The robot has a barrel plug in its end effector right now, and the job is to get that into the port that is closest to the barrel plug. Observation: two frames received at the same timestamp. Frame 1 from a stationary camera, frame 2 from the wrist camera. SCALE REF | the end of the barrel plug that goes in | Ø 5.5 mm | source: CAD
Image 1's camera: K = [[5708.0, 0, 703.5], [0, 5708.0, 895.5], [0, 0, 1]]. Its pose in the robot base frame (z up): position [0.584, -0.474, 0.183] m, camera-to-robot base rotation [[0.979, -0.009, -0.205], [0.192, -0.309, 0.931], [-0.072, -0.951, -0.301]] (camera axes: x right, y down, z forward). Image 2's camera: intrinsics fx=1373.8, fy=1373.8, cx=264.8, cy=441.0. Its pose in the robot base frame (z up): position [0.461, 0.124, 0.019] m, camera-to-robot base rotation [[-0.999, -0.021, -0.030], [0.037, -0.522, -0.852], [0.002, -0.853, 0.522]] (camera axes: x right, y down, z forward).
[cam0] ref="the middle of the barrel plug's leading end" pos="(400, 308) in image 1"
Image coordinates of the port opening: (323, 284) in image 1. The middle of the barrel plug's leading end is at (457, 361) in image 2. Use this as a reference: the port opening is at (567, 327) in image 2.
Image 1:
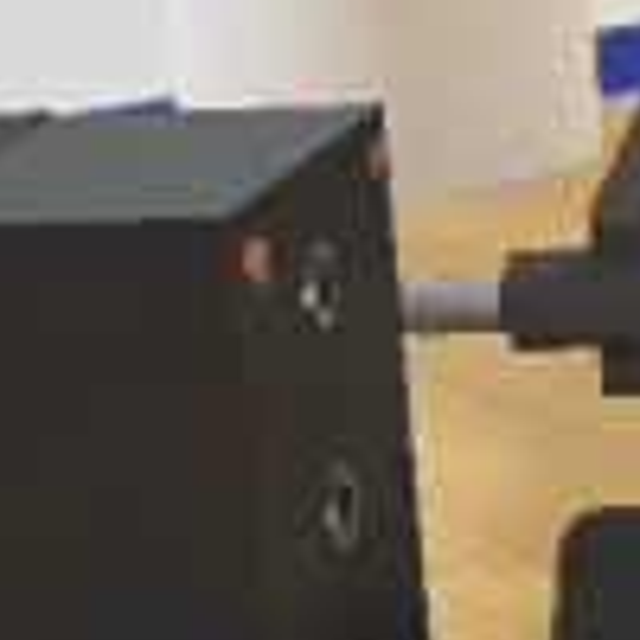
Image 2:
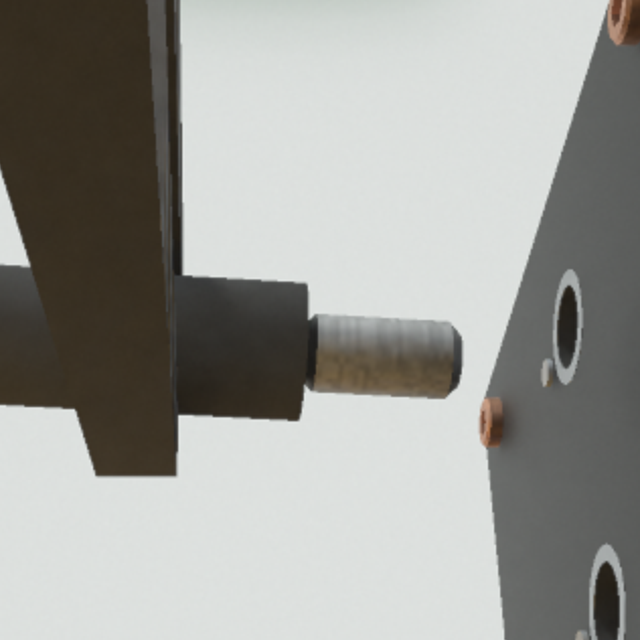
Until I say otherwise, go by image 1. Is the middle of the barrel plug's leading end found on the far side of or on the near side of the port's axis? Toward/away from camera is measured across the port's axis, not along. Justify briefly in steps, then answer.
Image 1: leading end at (400, 308), port at (323, 284)
Image 2: leading end at (457, 361), port at (567, 327)
Let g be the gap along the axis, d the offset away from image 1's camera, and s the offset downward in image 1
s ≈ 2.5 mm
In image 1 it looks 7.3 mm out along the axis: 0.96 g + 0.27 d = 7.3
In image 2 it looks 7.5 mm out along the axis: 0.97 g - 0.22 d - 0.1 s = 7.5
Solving: g = 7.8 mm, d = -0.8 mm
Answer: near side
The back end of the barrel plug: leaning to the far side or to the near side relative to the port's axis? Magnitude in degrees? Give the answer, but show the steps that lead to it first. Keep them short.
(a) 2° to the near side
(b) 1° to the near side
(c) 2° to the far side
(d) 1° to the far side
If it were straight, the barrel plug would be seen about 75° from end-on
It's seen about 77° from end-on
Its back end leans 77 - 75 = 2° to the far side, so its leading end points to the near side
Answer: c
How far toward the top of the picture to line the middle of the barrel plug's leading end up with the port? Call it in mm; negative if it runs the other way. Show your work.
Leading end at (400, 308), port at (323, 284)
Gap along the axis ≈ 7.8 mm
Pushed straight in, it lands at (322, 310)
Its miss has a component of 25.9 px toward the bottom of the picture
Scale that way ≈ 10.49 px/mm
Offset = 25.9 / 10.49 = 2.5 mm
Answer: +2.5
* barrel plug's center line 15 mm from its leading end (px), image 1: (554, 299)
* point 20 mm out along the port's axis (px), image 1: (526, 278)
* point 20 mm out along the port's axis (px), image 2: (285, 320)
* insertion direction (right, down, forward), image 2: [1.00, 0.02, 0.03]
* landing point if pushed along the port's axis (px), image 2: (567, 363)
